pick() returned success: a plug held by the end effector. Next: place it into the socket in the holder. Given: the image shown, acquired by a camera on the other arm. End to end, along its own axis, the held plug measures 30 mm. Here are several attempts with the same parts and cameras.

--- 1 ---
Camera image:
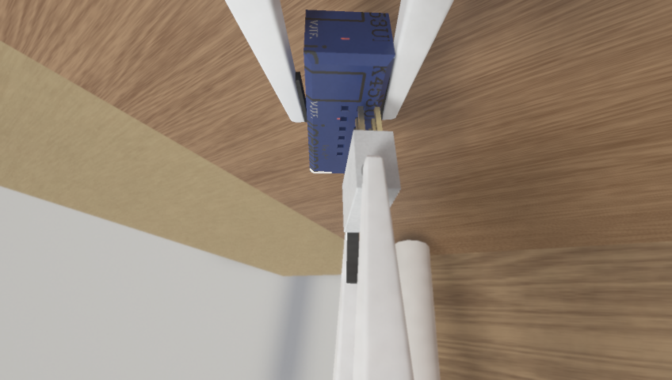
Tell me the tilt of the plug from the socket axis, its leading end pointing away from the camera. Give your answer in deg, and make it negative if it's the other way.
1

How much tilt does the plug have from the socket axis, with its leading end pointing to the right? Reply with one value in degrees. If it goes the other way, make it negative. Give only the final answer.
0

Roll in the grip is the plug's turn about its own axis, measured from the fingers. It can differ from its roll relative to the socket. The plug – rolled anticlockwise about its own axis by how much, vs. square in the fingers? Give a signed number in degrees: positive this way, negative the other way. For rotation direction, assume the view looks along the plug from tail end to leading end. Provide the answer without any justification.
0

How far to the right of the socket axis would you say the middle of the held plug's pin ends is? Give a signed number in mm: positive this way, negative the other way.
4
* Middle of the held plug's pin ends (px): [362, 134]
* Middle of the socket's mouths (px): [349, 134]

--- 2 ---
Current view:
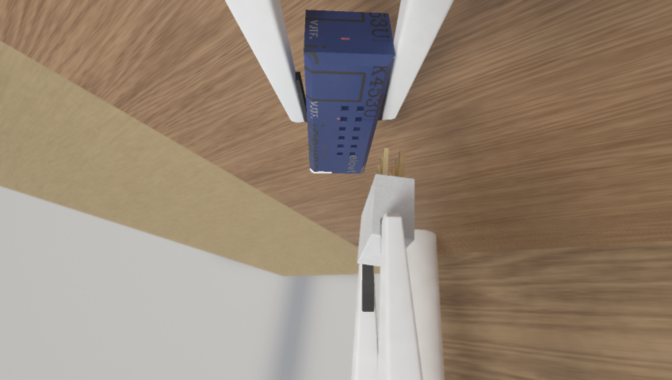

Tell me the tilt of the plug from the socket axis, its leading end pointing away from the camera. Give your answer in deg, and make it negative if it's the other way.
1

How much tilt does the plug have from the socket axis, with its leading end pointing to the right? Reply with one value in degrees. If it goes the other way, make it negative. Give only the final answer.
8

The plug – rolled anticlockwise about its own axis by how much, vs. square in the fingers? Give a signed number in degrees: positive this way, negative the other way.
1

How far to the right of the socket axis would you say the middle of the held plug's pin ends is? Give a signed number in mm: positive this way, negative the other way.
12
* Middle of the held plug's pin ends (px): [385, 171]
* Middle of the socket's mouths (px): [349, 134]
